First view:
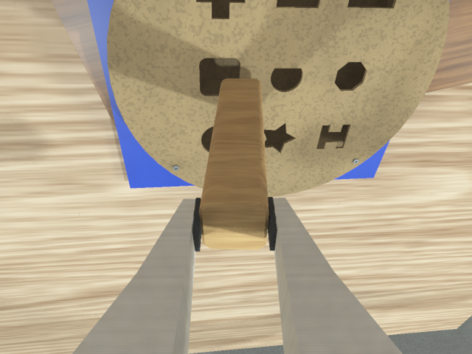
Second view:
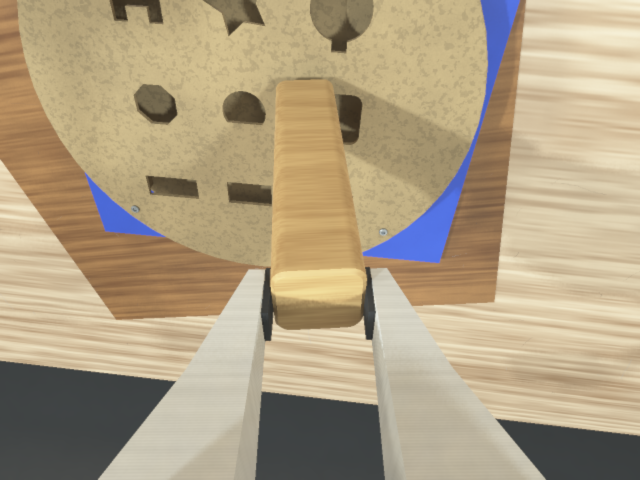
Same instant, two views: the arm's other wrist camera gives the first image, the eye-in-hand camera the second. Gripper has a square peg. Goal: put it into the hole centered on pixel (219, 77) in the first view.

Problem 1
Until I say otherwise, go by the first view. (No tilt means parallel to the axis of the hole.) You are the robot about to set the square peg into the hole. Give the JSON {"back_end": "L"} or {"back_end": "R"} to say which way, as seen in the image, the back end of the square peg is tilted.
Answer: {"back_end": "L"}
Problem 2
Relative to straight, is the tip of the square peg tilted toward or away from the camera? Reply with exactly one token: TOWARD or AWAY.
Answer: AWAY
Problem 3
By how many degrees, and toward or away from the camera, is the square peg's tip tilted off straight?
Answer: 4 degrees, away from the camera.
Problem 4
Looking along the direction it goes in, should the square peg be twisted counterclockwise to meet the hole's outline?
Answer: No.
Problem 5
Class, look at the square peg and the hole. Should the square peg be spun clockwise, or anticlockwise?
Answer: clockwise
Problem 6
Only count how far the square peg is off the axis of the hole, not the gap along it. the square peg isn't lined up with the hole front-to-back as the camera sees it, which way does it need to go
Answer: forward, toward the camera
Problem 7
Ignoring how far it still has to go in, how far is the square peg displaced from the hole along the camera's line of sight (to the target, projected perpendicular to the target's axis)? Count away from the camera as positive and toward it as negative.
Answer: +13.2 mm
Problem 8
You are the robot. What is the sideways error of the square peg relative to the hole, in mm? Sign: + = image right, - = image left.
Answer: +11.5 mm
